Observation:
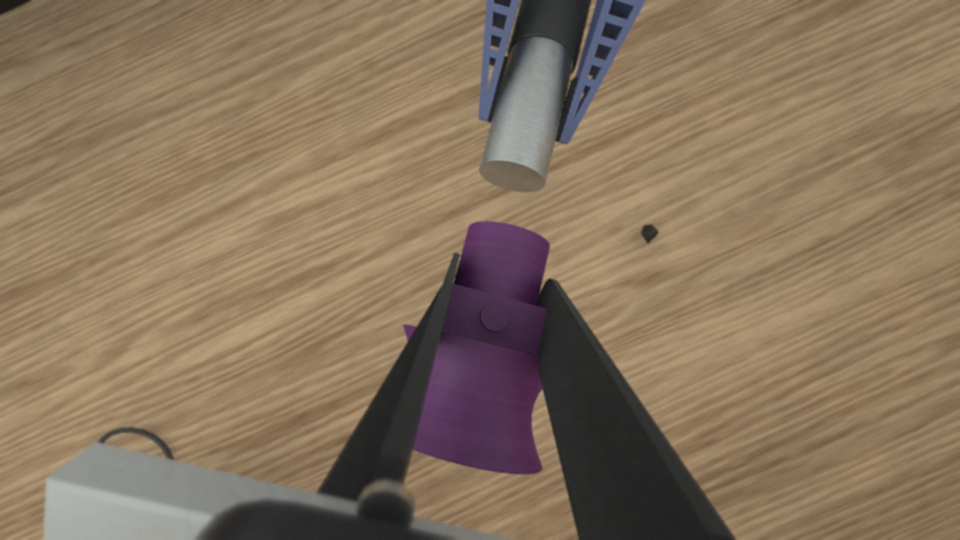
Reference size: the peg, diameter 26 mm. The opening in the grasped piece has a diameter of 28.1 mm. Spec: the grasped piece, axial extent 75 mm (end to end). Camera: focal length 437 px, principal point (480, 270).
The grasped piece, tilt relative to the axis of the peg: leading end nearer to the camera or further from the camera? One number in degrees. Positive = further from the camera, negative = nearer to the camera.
0
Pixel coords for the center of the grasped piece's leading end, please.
(509, 237)
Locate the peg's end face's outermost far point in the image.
(509, 190)
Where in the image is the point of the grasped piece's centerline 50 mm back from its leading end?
(476, 370)
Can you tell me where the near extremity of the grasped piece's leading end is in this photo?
(512, 224)
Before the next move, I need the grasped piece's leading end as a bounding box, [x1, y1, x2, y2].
[468, 221, 550, 251]
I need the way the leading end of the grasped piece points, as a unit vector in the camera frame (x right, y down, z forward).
[0.24, -0.95, 0.19]
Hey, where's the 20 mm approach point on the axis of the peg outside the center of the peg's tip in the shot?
(499, 226)
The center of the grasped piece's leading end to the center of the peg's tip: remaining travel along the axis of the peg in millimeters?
23.2 mm
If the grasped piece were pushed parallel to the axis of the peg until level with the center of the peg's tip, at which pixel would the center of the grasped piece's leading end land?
(523, 180)
